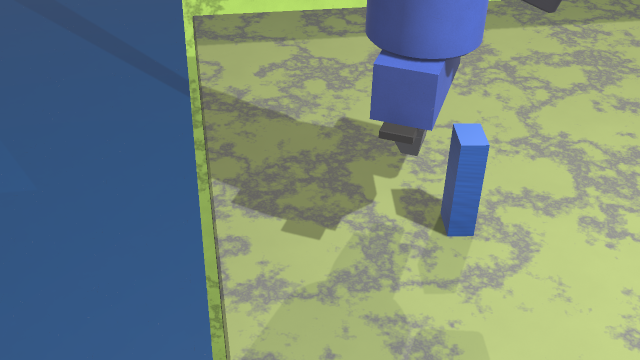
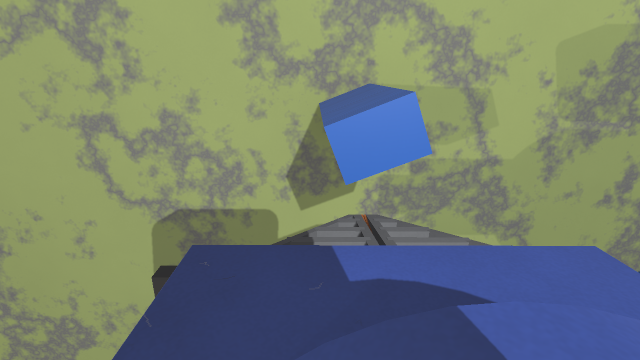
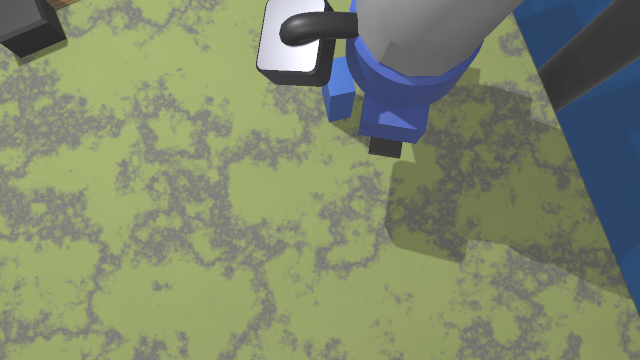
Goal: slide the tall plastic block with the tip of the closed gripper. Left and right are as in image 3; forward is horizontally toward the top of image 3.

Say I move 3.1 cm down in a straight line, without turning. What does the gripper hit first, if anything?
Nothing
